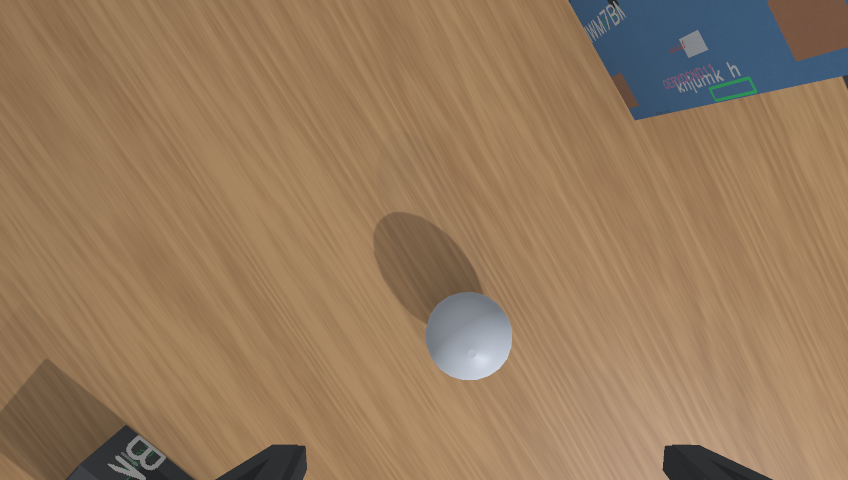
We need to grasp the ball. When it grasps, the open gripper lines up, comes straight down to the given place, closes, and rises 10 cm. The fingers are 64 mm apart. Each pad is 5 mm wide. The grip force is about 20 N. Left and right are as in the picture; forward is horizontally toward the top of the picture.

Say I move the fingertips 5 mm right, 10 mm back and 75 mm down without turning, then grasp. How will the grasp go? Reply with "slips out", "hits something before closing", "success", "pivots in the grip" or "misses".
success

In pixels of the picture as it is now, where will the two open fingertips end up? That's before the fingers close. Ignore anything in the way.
[382, 344] and [565, 343]
